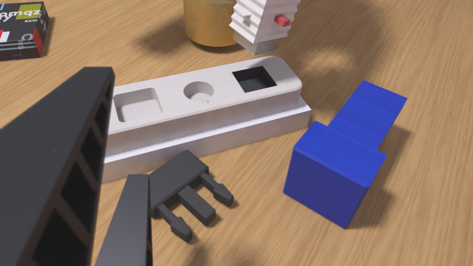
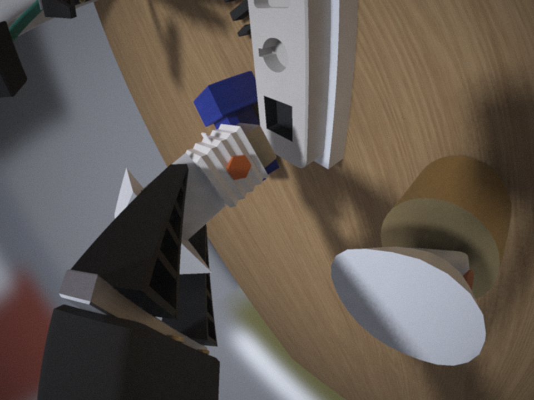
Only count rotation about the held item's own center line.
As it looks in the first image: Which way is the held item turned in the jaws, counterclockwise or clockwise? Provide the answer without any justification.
Counterclockwise
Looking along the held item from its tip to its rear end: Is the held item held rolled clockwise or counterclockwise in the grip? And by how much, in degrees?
Clockwise, 24.2 degrees
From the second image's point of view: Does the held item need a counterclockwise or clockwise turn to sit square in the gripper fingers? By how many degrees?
Clockwise, 24.2 degrees
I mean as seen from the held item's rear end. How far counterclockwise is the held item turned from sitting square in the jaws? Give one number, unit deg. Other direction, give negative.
24.2
